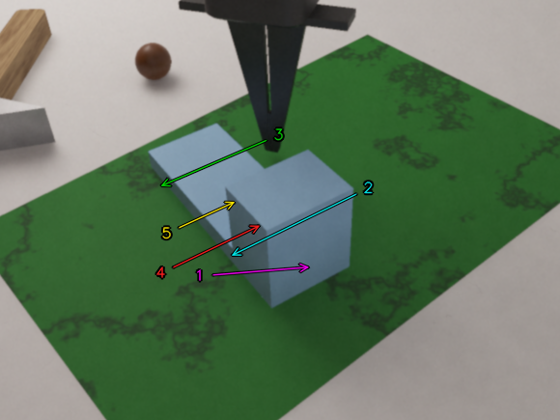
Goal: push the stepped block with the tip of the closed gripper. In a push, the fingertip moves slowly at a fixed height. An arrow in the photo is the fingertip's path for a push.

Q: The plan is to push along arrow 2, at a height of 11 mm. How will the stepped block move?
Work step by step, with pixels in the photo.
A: The push goes from [356, 194] to [232, 254].
In the photo, it goes mostly left.
The center of mass is at [262, 211]. Projected to the push's height, it's at [263, 224].
The push's line passes below the center of mass.
Pushing left, below the center of mass, turns it clockwise.
Answer: It slides, and turns clockwise by about 30° (seen from above).
